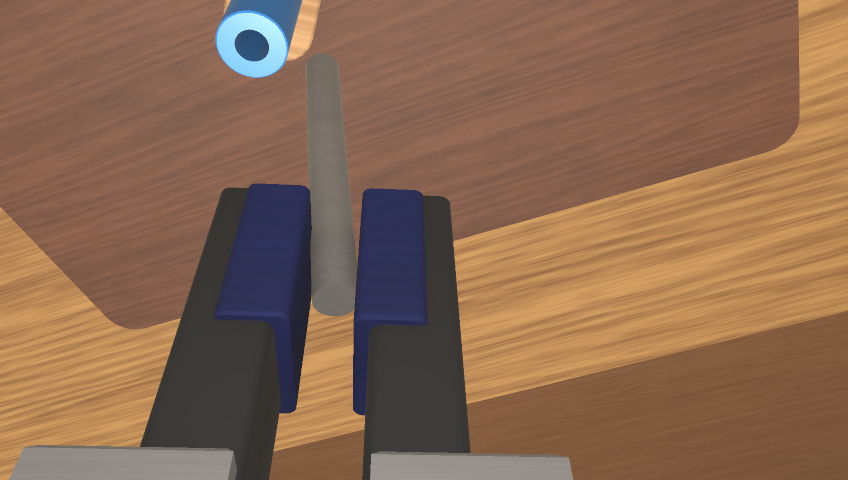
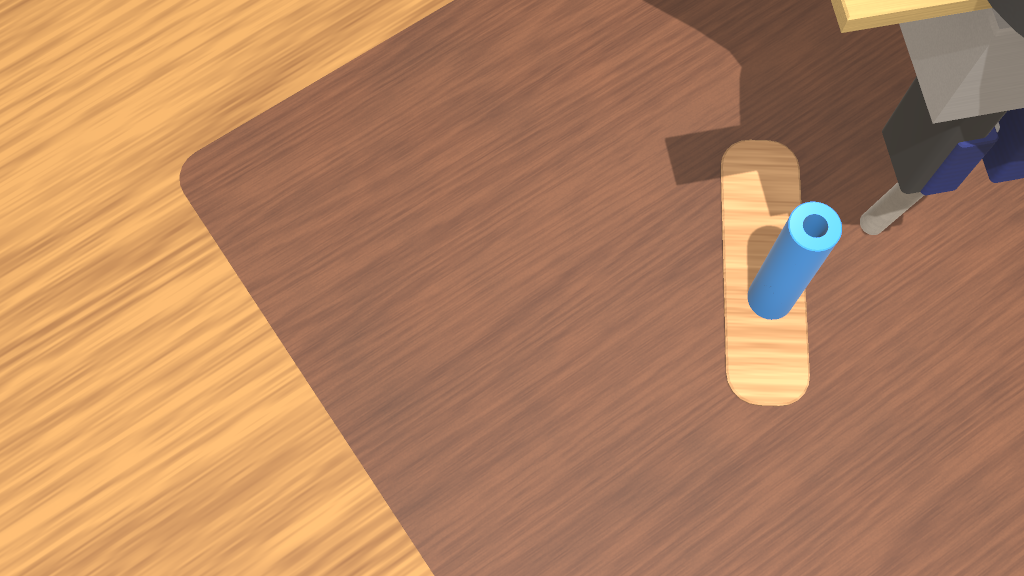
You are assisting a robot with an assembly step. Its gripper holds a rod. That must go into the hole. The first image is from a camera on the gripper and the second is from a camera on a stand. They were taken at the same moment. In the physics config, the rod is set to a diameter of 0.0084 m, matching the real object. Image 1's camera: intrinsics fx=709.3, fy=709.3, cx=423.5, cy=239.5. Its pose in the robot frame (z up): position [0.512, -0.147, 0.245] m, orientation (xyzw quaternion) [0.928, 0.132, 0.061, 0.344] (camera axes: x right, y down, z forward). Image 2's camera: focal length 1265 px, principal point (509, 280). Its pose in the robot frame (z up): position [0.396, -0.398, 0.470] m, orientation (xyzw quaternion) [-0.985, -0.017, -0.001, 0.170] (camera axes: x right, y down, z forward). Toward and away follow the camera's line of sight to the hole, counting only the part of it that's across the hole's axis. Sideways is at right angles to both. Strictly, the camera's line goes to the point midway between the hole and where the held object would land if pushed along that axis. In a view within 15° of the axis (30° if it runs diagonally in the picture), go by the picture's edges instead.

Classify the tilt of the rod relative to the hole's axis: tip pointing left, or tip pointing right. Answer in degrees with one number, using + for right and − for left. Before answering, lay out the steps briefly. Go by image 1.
Tip at (322, 68)
50 mm back along its center line: (329, 195)
If it were straight, that would be at (300, 186)
The difference has a component of 30.9 px right
At about 5.03 px/mm, that's 30.9 / 5.03 = 6.1 mm
Its tail end leans asin(6.1 / 50) = 7° that way, so its tip points left
So: -7

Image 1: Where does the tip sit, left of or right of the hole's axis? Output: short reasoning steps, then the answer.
Tip at (322, 68), hole at (251, 45)
Gap along the axis ≈ 3.0 mm
Pushed straight in, it lands at (323, 62)
Its miss has a component of 73.3 px right
Scale that way ≈ 4.07 px/mm
Offset = 73.3 / 4.07 = 18.0 mm
So: Right
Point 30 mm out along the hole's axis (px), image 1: (229, 107)
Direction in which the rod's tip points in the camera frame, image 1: [-0.13, -0.69, 0.71]
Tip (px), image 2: (871, 223)
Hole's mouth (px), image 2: (815, 225)
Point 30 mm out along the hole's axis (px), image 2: (838, 189)
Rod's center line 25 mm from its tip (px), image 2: (903, 195)
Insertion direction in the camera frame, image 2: [-0.01, 0.34, 0.94]
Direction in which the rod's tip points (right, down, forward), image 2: [-0.13, 0.31, 0.94]
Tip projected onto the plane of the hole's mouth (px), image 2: (869, 226)

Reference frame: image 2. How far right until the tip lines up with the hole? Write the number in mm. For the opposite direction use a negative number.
-18.1

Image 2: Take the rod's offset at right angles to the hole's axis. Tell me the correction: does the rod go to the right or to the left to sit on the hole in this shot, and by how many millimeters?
To the left, 18.1 millimeters

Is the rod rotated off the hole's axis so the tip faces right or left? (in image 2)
Left

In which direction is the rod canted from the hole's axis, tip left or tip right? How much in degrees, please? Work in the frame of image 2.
Left, 7 degrees
